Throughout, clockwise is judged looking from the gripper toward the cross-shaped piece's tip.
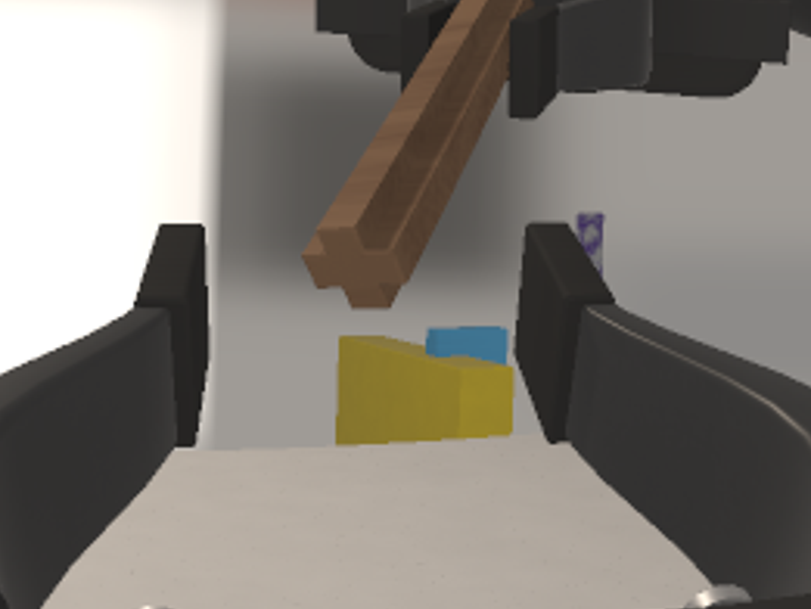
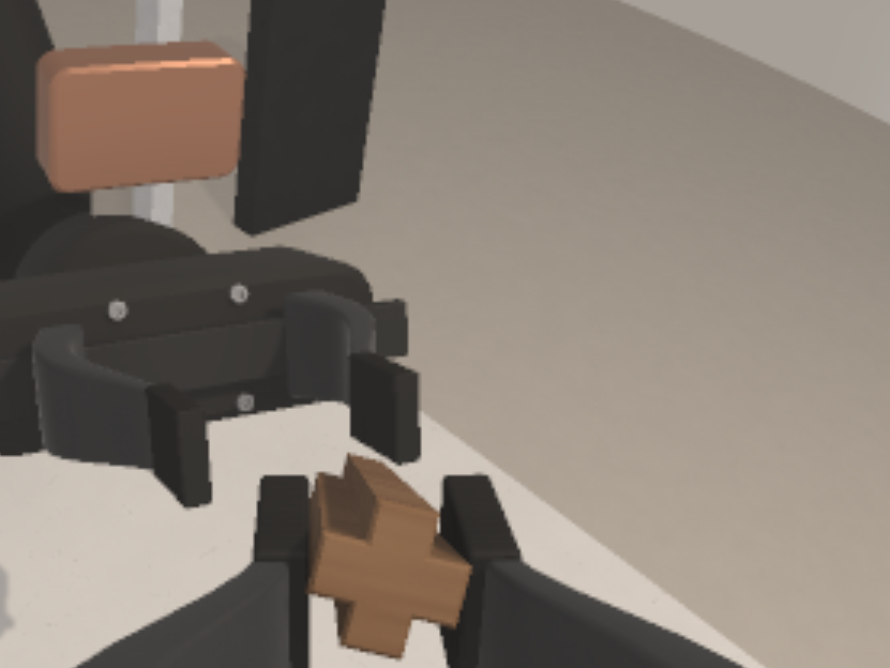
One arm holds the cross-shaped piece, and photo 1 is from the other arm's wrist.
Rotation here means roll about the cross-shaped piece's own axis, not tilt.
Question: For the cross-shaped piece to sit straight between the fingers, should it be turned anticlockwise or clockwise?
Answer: Anticlockwise
